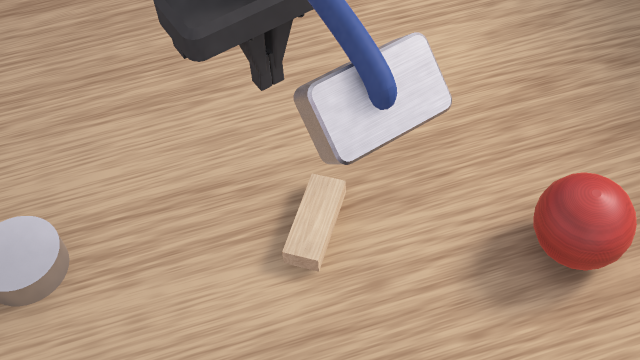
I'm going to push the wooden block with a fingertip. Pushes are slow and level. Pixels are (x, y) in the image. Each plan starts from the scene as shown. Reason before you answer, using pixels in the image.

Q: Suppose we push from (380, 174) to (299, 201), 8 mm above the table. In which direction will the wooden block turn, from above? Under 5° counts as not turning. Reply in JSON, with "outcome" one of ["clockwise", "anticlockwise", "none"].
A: Center of mass: (315, 221)
Looking along the push, its line passes 23 mm right of the center of mass.
Pushing on the right turns it counterclockwise.
Answer: {"outcome": "anticlockwise"}

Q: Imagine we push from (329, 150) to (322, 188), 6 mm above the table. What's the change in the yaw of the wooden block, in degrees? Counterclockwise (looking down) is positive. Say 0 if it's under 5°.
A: Center of mass: (315, 221)
The line of the push goes through the center of mass.
That leaves almost no lever to turn it.
Answer: 0

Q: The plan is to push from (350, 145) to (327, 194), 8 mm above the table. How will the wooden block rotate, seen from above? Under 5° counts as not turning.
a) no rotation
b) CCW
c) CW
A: Center of mass: (315, 221)
The line of the push goes through the center of mass.
That leaves almost no lever to turn it.
Answer: a
